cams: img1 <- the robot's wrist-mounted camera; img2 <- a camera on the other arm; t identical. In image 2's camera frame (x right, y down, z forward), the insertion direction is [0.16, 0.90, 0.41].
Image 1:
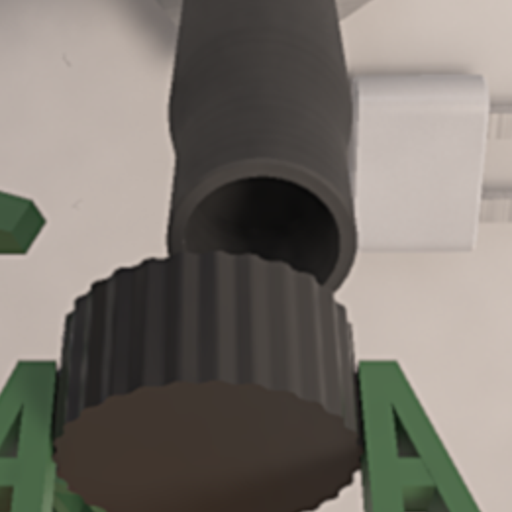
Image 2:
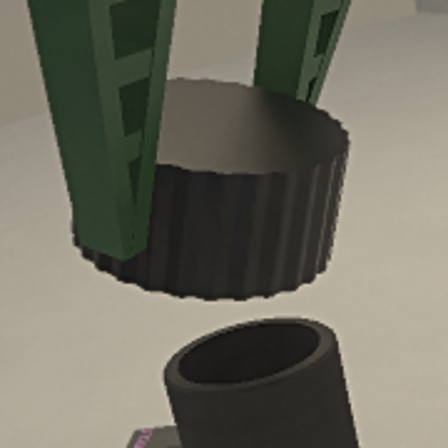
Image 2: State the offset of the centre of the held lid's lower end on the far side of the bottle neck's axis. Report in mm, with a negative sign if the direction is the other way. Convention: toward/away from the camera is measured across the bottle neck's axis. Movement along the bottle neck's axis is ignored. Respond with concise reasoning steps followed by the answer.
Image 2: leading end at (201, 238), bottle neck at (248, 351)
Image 1: leading end at (207, 339), bottle neck at (261, 245)
Let g be the gap along the axis, d the offset away from image 2's camera, and s the offset to the right in image 2
s ≈ -2.3 mm
In image 2 it looks 13.7 mm out along the axis: 0.93 g + 0.37 d = 13.7
In image 1 it looks -5.7 mm across the axis (right is positive): 0.83 d + 0.55 s = -5.7
Solving: g = 16.9 mm, d = -5.3 mm
So: -5.3
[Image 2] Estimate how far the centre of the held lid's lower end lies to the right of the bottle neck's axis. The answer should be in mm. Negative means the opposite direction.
-2.3
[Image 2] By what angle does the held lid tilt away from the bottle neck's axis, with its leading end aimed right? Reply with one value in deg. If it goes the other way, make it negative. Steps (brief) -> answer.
Leading end at (201, 238)
10 mm back along its center line: (211, 156)
If it were straight, that would be at (182, 153)
The difference has a component of 27.4 px right
At about 9.09 px/mm, that's 27.4 / 9.09 = 3.0 mm
Its rear end leans asin(3.0 / 10) = 17° that way, so its leading end points left
So: -17
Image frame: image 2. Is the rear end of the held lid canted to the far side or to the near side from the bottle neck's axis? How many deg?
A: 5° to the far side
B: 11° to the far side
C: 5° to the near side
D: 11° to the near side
D
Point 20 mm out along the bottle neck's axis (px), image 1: (262, 349)
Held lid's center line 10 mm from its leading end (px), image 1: (207, 425)
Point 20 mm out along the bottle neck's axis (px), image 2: (212, 196)
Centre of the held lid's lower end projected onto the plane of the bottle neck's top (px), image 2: (233, 372)
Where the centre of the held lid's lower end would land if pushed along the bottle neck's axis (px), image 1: (212, 253)
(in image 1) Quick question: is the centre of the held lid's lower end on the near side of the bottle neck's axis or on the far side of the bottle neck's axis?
Far side
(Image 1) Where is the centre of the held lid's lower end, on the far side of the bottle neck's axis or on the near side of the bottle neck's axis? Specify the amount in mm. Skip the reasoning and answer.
Far side, 1.2 mm
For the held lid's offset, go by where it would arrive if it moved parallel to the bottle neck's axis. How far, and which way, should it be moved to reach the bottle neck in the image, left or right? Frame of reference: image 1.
5.6 mm right
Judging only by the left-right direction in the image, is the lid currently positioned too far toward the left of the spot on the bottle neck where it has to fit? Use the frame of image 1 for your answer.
Yes
